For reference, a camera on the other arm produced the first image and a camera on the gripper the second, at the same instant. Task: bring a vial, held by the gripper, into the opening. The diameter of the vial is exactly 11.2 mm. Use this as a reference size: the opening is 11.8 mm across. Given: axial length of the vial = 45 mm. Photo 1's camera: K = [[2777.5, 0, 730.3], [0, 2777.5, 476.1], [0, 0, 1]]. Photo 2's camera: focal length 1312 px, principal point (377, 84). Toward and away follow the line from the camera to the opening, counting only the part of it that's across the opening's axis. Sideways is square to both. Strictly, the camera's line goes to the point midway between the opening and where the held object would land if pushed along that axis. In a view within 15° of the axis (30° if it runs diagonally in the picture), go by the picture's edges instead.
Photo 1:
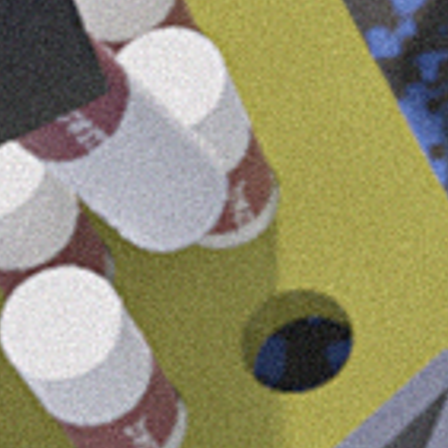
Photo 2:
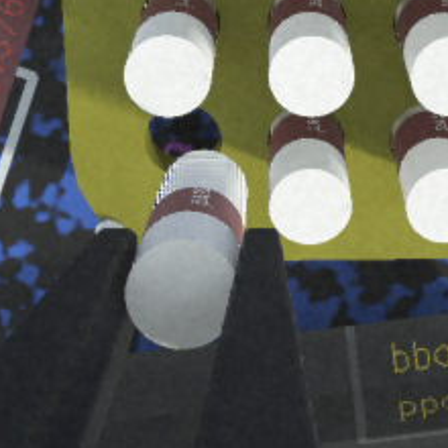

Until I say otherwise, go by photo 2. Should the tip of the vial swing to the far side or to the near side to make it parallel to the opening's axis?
Near side
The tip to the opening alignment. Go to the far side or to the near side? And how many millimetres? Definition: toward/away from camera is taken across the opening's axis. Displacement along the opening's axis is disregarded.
4.9 mm to the far side
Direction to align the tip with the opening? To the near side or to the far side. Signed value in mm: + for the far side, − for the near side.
4.9
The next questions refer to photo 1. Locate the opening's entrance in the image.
(297, 341)
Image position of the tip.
(174, 197)
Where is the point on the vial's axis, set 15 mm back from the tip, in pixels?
(104, 134)
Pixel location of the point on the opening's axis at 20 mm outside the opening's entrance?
(255, 256)
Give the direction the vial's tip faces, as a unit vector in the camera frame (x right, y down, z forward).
[0.22, 0.27, 0.94]
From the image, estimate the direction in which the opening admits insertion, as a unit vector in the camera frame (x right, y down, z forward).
[0.05, 0.36, 0.93]
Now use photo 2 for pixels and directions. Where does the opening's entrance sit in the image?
(183, 140)
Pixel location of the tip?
(204, 190)
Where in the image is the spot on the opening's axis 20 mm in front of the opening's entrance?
(173, 194)
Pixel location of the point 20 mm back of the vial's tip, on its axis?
(196, 229)
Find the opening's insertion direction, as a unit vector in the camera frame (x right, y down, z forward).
[-0.07, -0.33, 0.94]
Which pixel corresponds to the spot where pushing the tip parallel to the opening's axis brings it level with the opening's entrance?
(213, 114)
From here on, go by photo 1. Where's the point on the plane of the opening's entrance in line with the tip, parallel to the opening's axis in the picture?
(240, 322)
